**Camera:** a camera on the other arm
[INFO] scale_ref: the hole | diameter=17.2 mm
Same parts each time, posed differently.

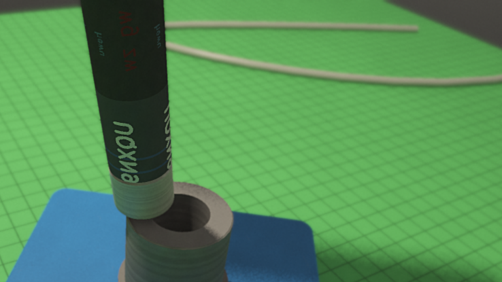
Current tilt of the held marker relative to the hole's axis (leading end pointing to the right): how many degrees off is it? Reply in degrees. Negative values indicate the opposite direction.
+6
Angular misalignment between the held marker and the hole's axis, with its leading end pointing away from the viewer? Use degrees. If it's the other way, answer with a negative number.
+9
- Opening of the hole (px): (180, 211)

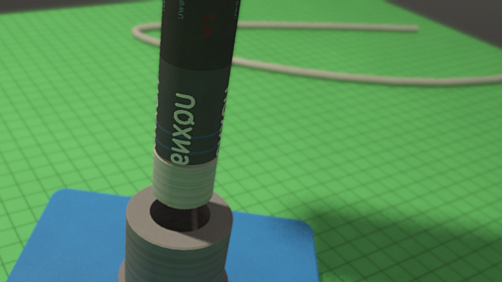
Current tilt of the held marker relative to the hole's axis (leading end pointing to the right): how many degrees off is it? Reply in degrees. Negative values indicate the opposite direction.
0
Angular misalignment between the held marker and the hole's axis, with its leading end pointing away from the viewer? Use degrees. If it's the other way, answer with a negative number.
0
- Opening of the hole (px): (180, 211)

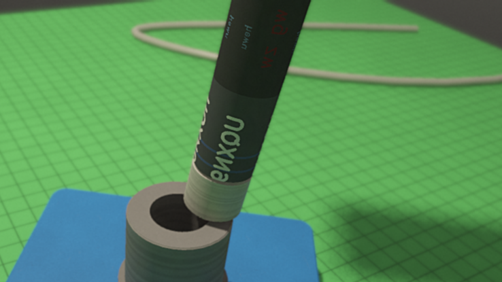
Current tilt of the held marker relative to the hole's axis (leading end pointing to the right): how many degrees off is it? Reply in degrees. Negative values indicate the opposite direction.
-6
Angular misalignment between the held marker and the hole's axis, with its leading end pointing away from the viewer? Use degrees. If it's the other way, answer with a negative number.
+1
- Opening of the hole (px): (180, 211)

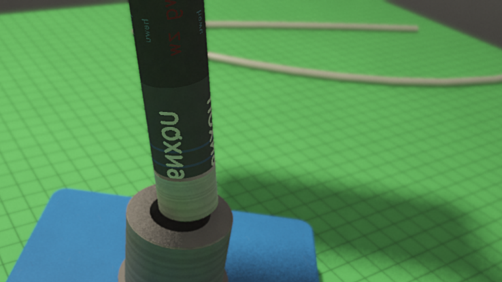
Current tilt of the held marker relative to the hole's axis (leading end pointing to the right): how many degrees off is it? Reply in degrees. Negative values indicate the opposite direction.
+10
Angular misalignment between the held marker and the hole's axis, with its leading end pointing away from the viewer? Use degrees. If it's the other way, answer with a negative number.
-2
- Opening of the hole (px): (180, 211)

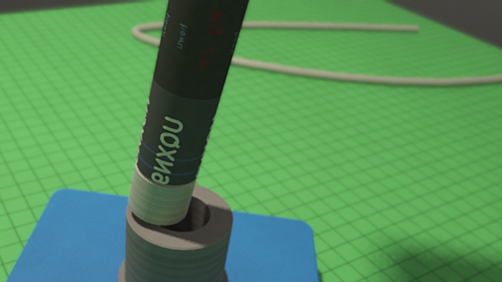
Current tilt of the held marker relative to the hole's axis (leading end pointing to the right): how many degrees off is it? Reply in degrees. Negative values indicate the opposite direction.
-8
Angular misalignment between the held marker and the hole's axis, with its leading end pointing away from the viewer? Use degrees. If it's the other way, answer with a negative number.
+1
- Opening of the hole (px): (180, 211)

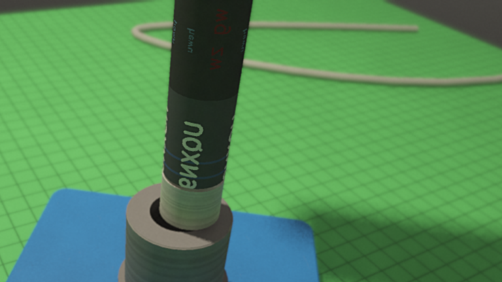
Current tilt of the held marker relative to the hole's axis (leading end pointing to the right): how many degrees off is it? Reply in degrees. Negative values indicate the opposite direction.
0
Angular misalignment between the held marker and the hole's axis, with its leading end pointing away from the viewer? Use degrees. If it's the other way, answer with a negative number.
0
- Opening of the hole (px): (180, 211)

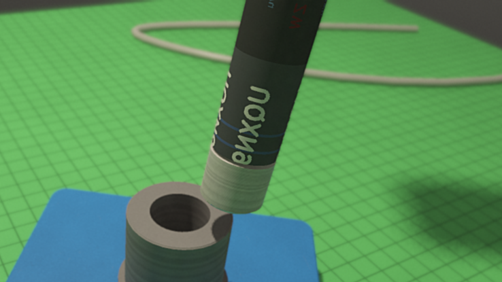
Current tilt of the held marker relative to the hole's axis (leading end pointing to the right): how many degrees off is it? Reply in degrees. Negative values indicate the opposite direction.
-5
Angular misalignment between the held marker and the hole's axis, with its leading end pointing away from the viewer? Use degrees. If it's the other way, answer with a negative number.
-7
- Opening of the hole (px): (180, 211)

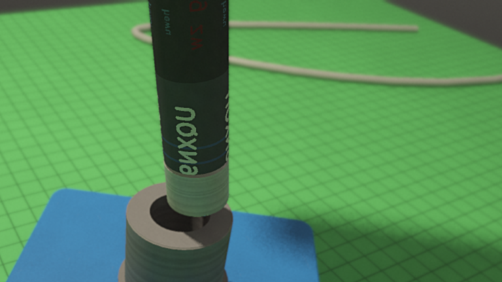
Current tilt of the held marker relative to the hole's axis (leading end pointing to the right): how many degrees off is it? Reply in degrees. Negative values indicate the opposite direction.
+8
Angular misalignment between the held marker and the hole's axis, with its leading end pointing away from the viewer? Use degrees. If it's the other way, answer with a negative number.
+3
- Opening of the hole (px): (180, 211)
